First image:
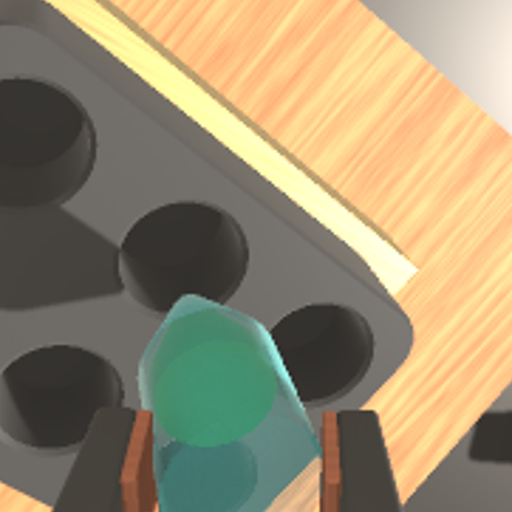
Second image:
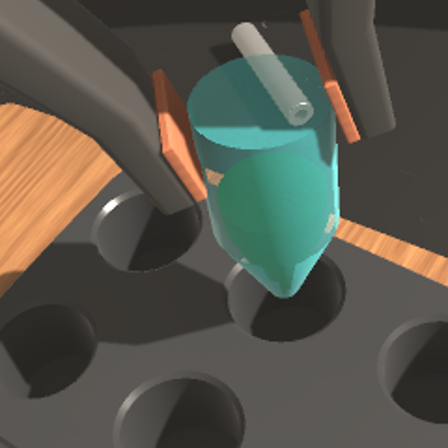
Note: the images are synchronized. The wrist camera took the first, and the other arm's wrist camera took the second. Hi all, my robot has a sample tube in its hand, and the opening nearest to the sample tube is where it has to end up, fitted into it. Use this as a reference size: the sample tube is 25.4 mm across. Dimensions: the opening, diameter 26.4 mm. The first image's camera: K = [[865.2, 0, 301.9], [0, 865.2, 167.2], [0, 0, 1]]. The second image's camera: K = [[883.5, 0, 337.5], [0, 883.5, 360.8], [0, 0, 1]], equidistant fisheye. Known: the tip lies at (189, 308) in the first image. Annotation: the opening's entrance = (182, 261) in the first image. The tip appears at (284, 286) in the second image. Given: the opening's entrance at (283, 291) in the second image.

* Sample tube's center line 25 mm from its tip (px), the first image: (210, 377)
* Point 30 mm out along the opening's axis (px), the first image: (206, 335)
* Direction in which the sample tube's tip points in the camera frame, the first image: [-0.27, -0.35, 0.90]
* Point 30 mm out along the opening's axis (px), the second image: (272, 203)
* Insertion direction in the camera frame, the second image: [0.03, 0.53, 0.84]
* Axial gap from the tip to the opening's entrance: 0.96 cm
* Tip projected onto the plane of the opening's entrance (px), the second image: (287, 311)
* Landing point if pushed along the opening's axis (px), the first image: (182, 286)

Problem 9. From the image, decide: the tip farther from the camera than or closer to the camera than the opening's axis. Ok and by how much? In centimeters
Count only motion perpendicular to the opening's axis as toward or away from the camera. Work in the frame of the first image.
0.56 cm farther
